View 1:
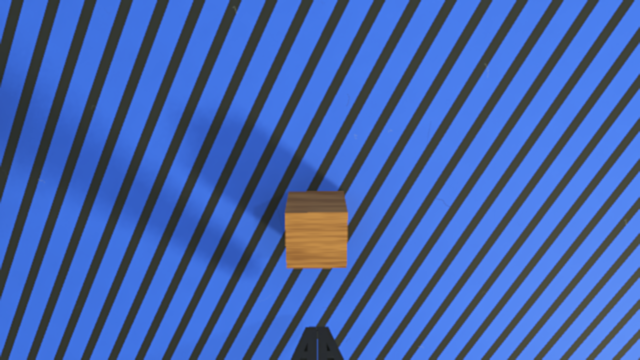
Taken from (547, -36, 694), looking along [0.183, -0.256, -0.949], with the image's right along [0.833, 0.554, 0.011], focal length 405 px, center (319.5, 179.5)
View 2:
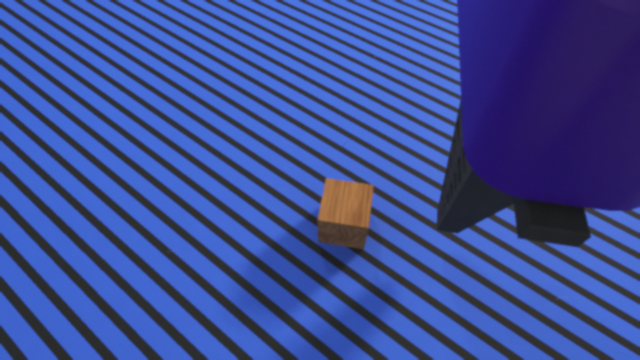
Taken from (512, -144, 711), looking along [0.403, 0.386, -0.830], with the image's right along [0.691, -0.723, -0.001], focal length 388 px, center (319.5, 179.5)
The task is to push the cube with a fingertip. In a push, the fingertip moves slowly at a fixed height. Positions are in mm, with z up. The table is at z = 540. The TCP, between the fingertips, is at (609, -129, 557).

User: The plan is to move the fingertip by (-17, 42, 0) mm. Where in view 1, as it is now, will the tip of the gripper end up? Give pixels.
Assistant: (340, 237)

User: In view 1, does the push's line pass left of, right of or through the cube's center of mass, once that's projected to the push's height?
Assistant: Right of it

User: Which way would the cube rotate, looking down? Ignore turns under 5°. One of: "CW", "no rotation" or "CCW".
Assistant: CCW
